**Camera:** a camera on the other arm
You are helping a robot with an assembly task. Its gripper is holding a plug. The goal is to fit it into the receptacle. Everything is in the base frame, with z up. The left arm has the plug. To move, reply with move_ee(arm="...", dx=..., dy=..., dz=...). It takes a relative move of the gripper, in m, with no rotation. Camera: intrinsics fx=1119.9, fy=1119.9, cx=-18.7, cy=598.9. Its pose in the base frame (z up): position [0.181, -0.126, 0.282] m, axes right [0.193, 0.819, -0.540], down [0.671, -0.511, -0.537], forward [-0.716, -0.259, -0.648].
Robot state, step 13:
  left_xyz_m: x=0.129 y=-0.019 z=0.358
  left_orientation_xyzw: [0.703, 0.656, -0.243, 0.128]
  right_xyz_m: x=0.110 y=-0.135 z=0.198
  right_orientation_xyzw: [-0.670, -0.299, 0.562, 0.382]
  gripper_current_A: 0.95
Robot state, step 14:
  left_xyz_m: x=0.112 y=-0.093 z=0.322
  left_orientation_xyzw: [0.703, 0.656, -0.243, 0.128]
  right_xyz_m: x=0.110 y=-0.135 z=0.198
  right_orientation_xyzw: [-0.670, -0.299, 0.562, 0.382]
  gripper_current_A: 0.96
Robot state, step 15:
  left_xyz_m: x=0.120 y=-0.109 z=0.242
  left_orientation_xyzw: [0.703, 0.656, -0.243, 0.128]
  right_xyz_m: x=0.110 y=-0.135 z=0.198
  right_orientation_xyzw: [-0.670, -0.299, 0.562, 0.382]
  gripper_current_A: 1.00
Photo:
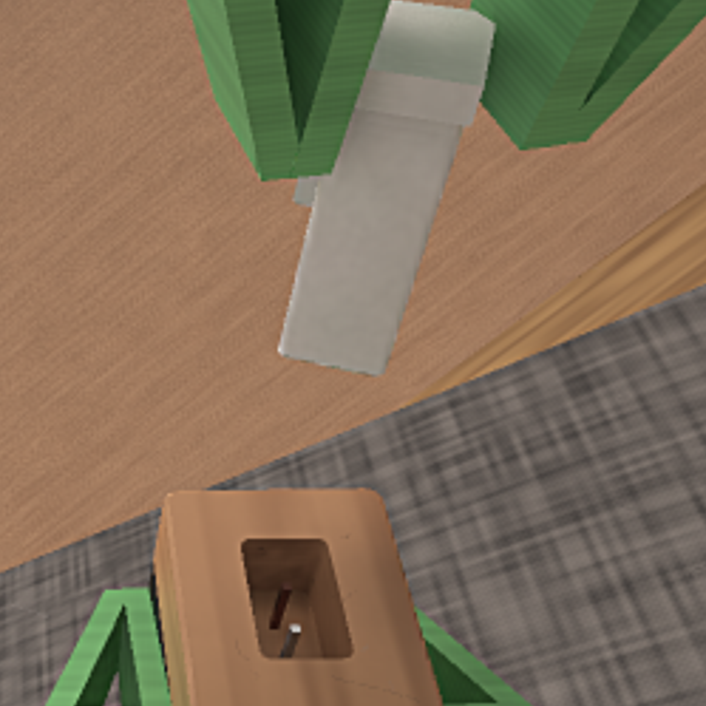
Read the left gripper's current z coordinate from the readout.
0.242 m
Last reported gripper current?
1.00 A
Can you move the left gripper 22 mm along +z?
move_ee(arm="left", dx=0.000, dy=0.000, dz=0.022)
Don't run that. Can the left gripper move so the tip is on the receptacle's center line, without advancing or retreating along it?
move_ee(arm="left", dx=0.006, dy=-0.001, dz=-0.001)
